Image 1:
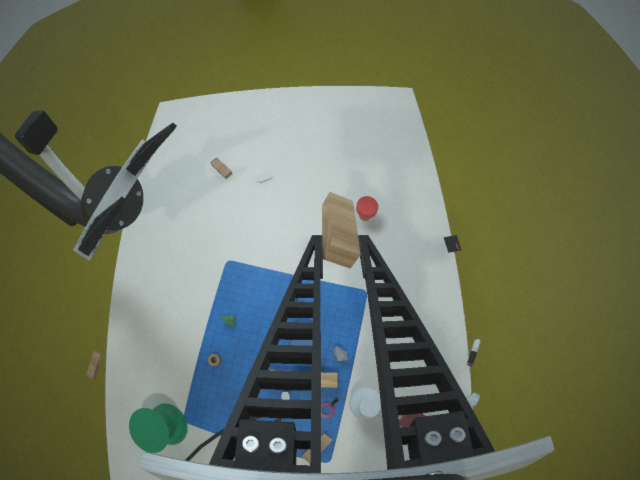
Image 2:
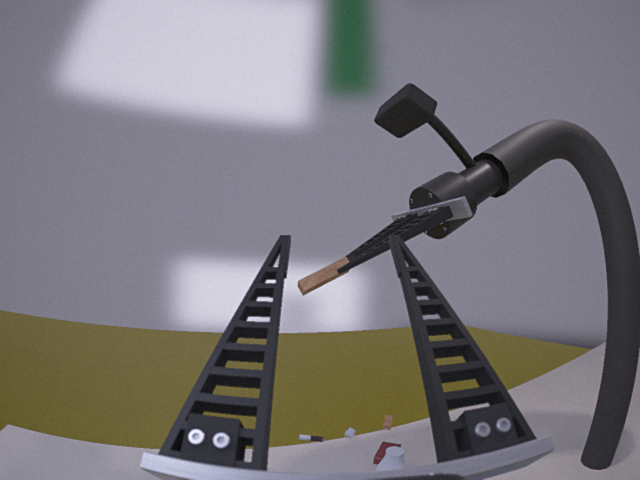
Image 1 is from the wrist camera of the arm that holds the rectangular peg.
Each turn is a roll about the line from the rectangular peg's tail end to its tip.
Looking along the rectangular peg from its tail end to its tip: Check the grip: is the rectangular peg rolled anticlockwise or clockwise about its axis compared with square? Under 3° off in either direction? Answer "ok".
clockwise
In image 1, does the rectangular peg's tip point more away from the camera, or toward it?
away
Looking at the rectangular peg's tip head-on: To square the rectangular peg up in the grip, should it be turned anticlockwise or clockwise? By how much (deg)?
clockwise, 25°
